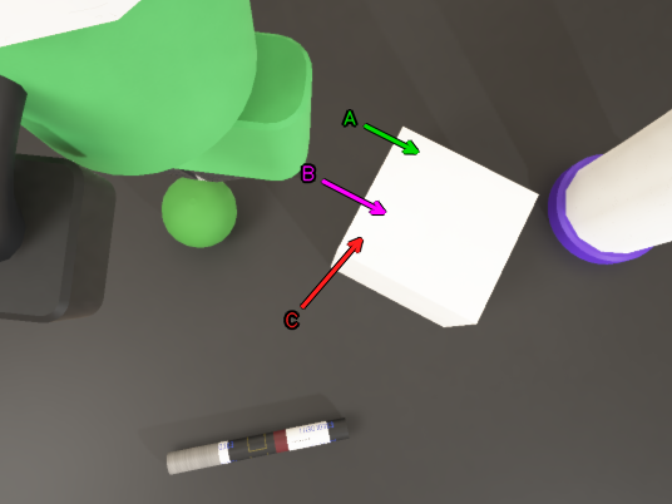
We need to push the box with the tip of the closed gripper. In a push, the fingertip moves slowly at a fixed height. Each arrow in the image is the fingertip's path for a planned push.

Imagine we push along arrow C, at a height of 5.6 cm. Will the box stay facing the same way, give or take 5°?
No
